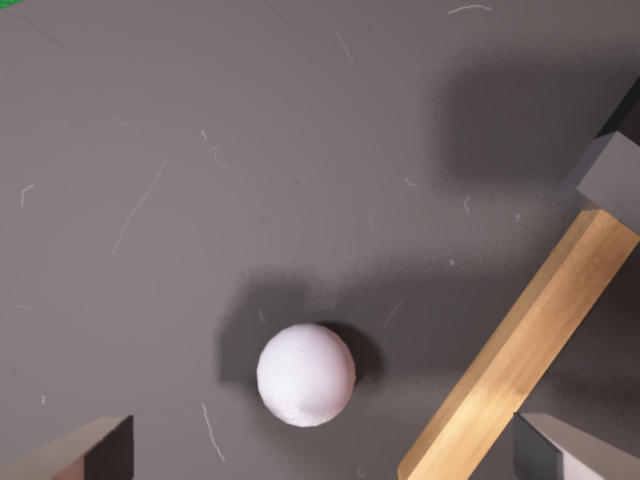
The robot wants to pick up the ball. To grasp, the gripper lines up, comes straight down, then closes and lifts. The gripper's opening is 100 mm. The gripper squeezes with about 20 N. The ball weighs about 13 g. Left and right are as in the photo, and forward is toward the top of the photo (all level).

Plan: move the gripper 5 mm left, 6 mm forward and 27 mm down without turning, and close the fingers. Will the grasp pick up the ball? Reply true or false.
false

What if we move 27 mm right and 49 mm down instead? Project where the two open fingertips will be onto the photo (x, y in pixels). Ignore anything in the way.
(262, 381) and (524, 379)

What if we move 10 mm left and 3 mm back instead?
(95, 457) and (473, 454)
